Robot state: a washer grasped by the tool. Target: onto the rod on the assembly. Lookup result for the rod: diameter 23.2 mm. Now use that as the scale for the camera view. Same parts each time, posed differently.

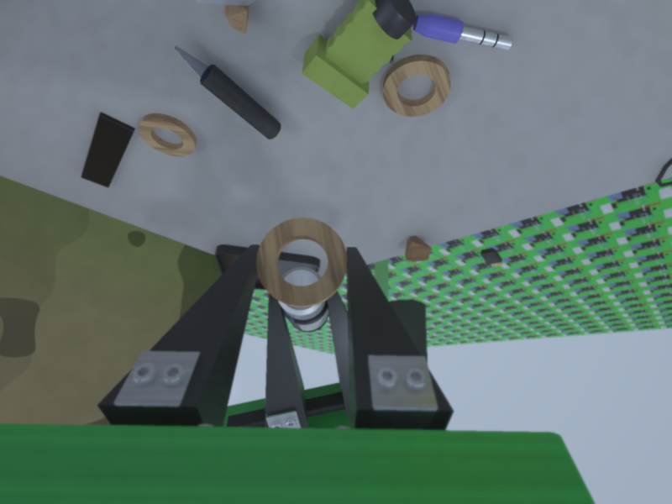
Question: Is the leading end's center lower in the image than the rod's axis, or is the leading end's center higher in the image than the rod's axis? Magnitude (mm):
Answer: 12 mm higher
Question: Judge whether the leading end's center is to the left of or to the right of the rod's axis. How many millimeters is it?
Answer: 1 mm right
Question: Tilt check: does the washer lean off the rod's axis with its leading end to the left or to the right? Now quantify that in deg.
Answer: 0°
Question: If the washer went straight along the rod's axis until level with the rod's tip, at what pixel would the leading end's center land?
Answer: (303, 264)
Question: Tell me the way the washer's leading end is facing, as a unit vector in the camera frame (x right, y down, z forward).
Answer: [-0.02, 0.25, 0.97]

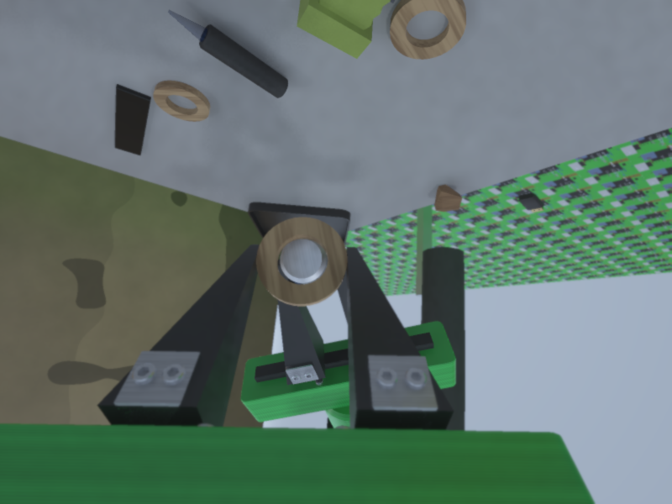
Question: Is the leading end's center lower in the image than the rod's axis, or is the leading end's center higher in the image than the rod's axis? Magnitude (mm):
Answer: 2 mm lower
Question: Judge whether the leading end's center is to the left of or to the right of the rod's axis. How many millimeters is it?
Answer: 1 mm right
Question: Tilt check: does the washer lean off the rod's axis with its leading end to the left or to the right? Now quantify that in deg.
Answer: 8° left
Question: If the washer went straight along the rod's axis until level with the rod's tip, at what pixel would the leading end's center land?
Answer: (304, 263)
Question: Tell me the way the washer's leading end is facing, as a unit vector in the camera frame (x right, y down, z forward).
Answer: [-0.02, 0.31, 0.95]

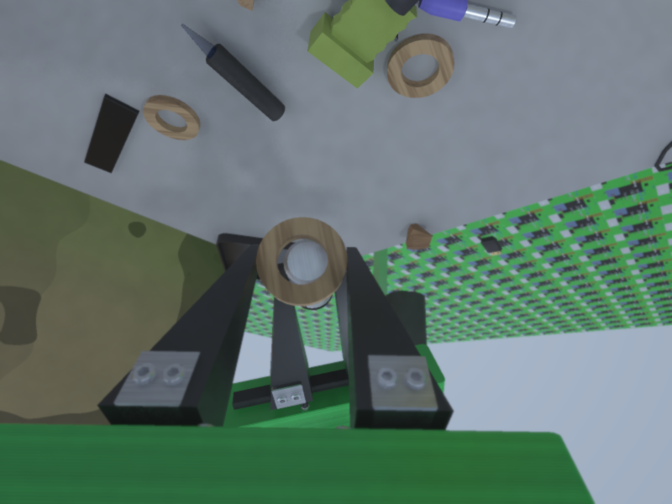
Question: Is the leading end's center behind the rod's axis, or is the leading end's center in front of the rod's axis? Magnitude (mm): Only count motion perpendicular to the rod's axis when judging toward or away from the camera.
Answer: 1 mm in front
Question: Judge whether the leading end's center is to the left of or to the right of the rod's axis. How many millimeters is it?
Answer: 2 mm left
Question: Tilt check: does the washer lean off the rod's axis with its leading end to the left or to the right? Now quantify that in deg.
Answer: 0°
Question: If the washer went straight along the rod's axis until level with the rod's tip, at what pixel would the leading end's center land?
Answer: (303, 263)
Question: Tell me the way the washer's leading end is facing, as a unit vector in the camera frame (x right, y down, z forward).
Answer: [-0.02, 0.31, 0.95]

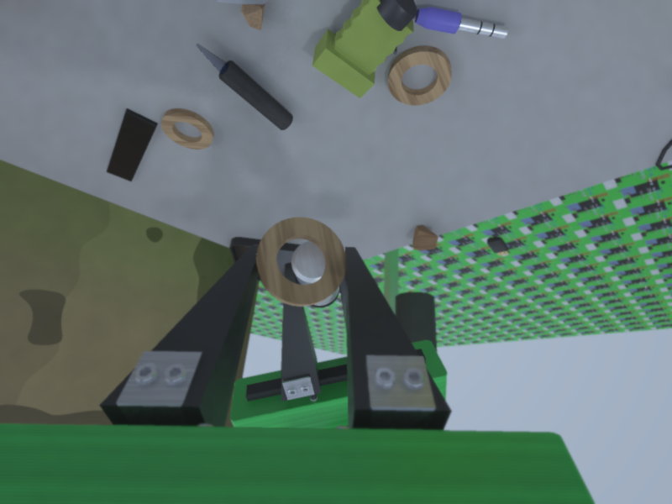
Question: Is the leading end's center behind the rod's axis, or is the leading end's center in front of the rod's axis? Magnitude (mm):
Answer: 4 mm in front
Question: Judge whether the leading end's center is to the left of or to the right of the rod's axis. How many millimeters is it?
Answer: 6 mm left
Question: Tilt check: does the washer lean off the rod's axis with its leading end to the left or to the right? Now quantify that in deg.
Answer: 14° left
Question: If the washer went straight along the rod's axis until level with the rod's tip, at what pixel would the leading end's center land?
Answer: (303, 270)
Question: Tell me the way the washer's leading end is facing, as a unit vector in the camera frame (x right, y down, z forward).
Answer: [-0.26, 0.29, 0.92]

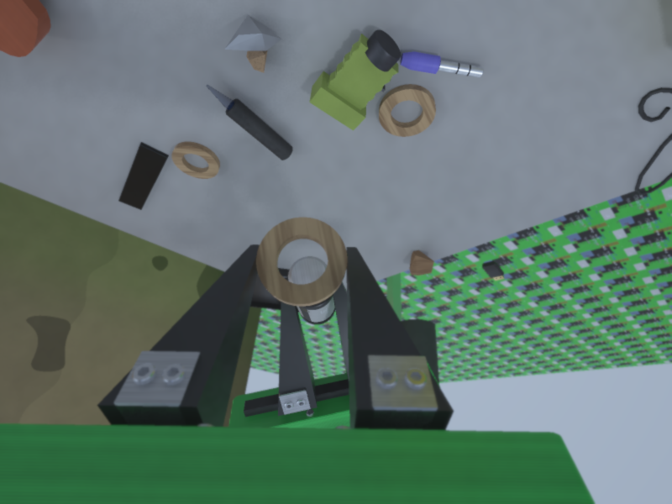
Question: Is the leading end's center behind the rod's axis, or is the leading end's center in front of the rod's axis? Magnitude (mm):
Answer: 5 mm in front
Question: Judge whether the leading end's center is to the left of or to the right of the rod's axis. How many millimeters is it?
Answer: 1 mm left
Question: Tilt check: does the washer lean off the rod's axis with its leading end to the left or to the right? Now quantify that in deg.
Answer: 1° left
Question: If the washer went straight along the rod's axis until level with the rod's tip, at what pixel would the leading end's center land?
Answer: (308, 282)
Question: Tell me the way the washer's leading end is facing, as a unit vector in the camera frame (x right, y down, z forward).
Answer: [-0.02, 0.31, 0.95]

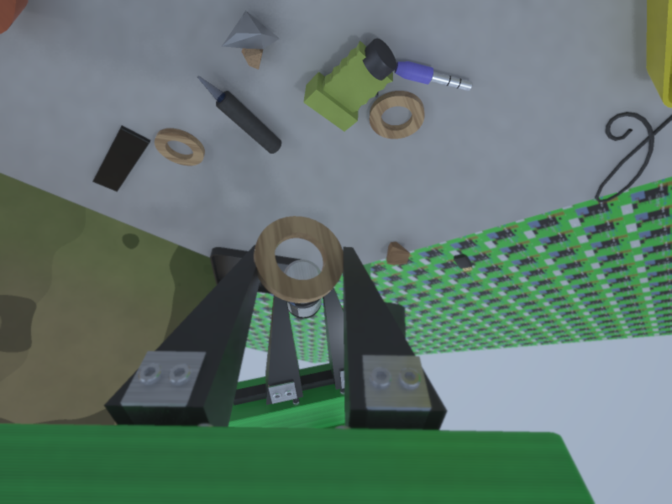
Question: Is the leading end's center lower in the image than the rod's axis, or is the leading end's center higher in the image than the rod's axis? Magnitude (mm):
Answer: 3 mm lower
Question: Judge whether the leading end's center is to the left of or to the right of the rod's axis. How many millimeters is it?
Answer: 1 mm left
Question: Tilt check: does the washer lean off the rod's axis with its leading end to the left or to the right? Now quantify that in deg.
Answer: 12° left
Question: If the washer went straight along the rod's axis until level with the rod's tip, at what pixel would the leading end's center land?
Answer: (300, 282)
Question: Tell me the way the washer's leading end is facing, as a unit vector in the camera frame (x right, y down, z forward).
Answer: [-0.29, 0.42, 0.86]

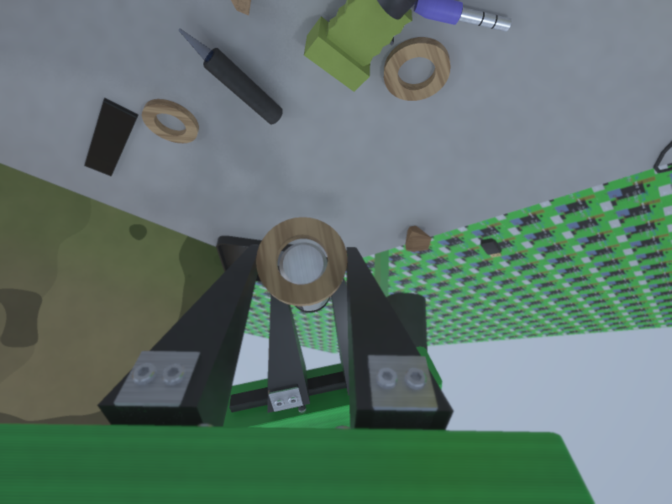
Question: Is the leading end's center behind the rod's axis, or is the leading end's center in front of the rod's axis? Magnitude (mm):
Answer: 0 mm
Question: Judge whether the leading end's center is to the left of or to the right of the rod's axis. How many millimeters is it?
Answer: 0 mm
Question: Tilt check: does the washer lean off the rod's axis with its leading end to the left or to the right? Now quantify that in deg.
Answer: 0°
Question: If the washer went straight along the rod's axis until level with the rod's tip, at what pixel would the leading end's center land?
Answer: (303, 263)
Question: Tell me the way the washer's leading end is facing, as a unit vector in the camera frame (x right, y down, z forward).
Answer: [-0.02, 0.31, 0.95]

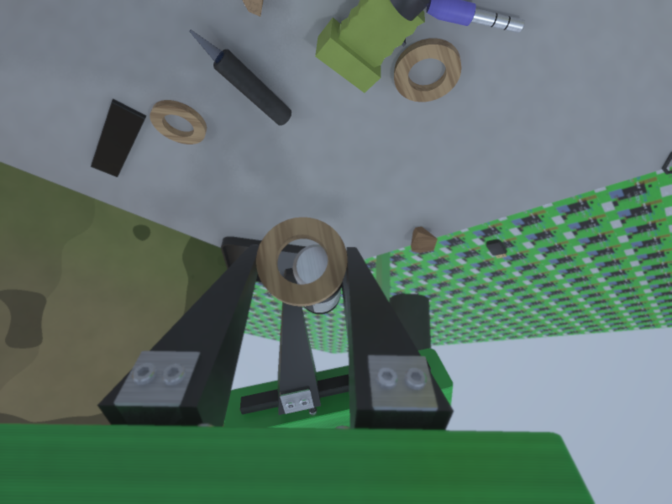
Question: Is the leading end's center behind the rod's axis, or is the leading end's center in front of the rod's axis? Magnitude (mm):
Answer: 2 mm behind
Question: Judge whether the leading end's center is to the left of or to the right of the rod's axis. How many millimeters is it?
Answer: 6 mm left
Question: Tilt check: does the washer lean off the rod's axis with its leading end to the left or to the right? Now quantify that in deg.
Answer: 0°
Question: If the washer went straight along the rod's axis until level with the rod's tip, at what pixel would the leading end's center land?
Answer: (303, 263)
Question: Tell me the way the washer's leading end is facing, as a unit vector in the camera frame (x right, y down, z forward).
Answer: [-0.02, 0.31, 0.95]
